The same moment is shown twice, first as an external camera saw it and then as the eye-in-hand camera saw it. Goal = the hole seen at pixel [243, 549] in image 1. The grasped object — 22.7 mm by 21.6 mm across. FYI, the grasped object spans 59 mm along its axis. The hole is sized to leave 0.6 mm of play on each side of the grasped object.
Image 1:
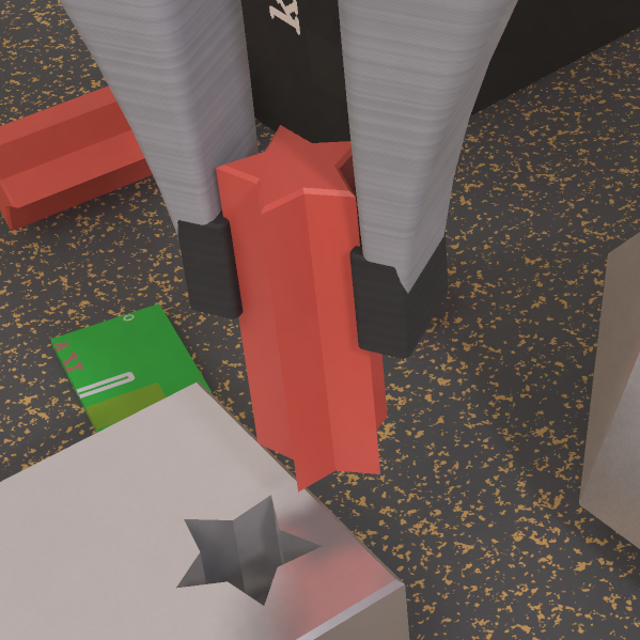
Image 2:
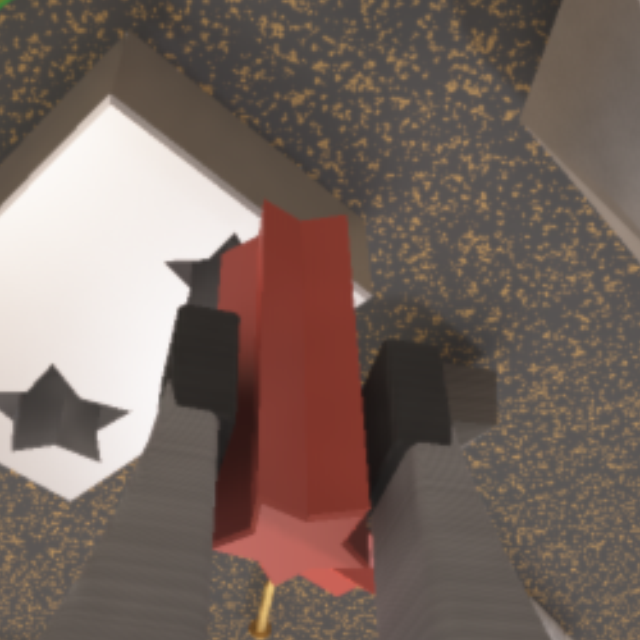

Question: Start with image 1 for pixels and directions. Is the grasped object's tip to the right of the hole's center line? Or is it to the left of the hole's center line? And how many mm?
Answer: Right, 16 mm
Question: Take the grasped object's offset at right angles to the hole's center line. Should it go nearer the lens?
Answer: Yes
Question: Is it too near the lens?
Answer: No
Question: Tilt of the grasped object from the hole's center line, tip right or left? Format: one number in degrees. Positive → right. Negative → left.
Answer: 0.0
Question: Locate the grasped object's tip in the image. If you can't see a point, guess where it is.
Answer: (327, 446)
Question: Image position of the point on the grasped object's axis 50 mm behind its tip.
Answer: (300, 213)
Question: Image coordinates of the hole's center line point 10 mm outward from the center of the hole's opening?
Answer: (236, 509)
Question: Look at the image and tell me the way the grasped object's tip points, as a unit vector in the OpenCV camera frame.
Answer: [0.02, 0.74, 0.67]
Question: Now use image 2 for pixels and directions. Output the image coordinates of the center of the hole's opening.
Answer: (226, 284)
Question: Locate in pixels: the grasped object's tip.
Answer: (291, 247)
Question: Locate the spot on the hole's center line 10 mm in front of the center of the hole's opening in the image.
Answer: (224, 321)
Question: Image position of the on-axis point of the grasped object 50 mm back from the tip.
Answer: (294, 490)
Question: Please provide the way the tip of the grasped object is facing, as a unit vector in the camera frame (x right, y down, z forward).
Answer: [0.00, -0.65, 0.76]
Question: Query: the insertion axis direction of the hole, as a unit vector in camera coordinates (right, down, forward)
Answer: [0.00, -0.65, 0.76]
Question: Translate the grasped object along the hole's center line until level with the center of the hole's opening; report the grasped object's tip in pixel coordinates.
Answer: (291, 215)
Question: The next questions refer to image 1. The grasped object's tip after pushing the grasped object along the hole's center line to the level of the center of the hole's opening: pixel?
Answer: (332, 483)
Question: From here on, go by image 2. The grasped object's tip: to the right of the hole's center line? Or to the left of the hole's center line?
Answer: Right
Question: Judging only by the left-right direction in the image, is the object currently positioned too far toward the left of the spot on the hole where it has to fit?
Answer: No
